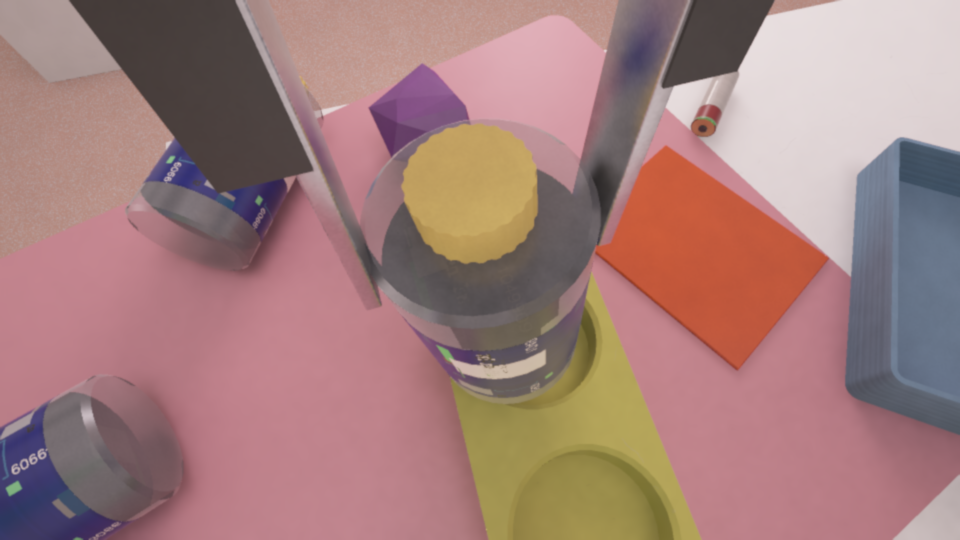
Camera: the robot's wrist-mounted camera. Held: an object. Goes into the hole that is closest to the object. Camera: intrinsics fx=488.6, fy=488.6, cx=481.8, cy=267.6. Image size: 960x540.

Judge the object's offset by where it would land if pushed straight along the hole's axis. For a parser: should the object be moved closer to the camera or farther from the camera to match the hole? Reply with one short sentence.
It should be moved farther from the camera.
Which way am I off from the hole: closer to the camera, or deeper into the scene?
Closer to the camera.
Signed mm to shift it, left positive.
-9.3 mm
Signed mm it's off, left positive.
9.3 mm
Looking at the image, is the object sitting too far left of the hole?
Yes
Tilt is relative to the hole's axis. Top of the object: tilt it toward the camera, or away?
Away
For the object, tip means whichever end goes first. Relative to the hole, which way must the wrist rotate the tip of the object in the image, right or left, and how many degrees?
Left, 6 degrees
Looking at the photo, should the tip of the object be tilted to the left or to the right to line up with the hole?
To the left.
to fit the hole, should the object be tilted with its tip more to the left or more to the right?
left
